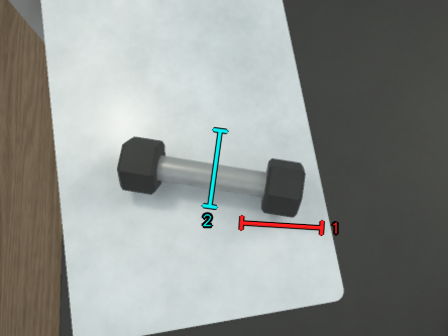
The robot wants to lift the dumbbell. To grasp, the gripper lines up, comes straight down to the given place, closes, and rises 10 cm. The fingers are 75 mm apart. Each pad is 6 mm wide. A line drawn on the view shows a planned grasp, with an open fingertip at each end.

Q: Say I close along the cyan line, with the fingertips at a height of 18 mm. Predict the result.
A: It's held firmly, and lifts cleanly.
